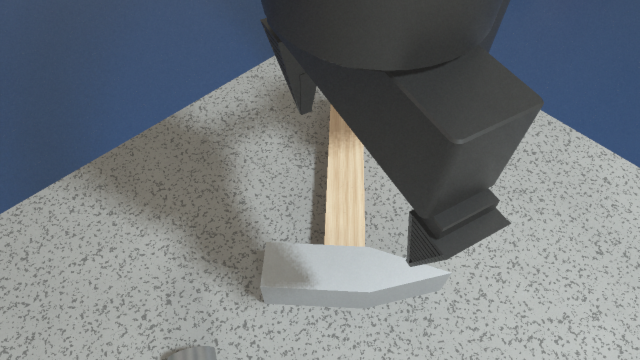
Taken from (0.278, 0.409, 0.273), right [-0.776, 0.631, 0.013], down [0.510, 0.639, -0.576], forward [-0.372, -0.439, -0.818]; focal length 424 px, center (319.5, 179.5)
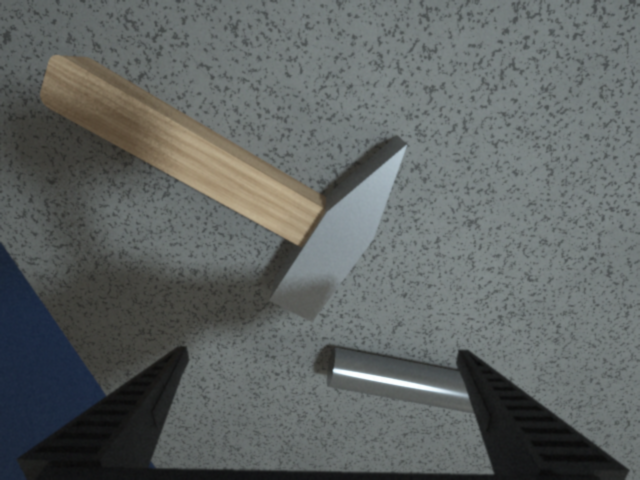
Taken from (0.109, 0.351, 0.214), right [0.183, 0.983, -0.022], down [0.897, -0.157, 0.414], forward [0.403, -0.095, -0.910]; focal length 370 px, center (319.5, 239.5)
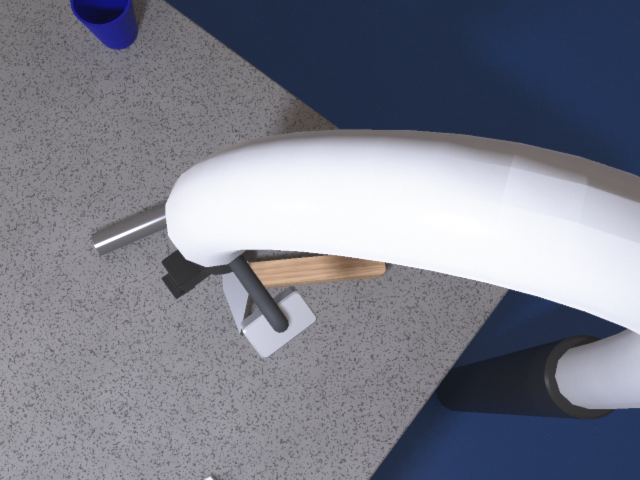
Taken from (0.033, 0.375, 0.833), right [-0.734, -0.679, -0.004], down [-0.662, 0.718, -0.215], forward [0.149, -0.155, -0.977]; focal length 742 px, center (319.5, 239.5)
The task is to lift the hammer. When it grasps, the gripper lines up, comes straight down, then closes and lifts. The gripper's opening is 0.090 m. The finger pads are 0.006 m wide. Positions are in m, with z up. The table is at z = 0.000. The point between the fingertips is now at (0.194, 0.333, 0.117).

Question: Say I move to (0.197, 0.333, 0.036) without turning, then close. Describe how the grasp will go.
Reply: The fingers miss it, and close on air.

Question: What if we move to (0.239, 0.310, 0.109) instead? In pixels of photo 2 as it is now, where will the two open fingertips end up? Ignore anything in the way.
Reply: (176, 431) and (395, 434)

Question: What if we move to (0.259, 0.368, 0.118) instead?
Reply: (324, 471) and (554, 475)
